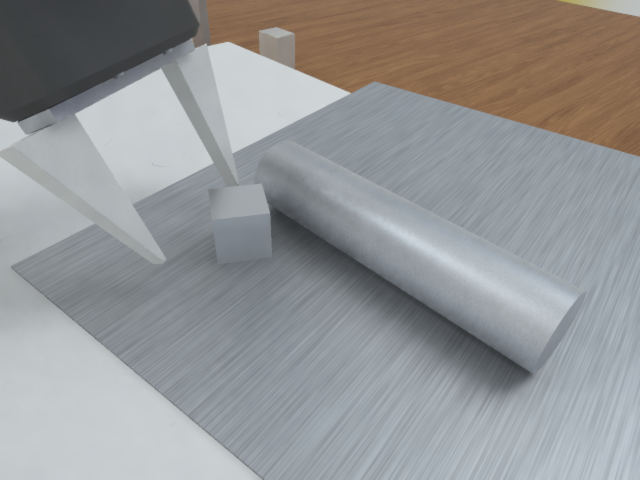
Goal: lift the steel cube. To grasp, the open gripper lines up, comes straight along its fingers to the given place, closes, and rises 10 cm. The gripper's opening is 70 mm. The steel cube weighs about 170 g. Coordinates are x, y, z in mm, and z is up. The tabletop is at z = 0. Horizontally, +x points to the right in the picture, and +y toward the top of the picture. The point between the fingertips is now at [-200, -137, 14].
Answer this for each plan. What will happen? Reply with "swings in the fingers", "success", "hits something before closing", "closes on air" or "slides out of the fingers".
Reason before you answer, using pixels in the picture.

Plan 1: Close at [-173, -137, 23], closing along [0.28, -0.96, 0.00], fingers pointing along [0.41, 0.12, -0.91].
Open fingertips: [242, 174] and [267, 250]
Their height above the table: 23 mm
Way in: clear.
The fingers overlap it by 8 mm from their tips.
Width at the pads: 28 mm
Once gripped, the pads press on it head-on.
Weight: about 170 g
Center of mass: [240, 223]
The pads can hold that.
Answer: success
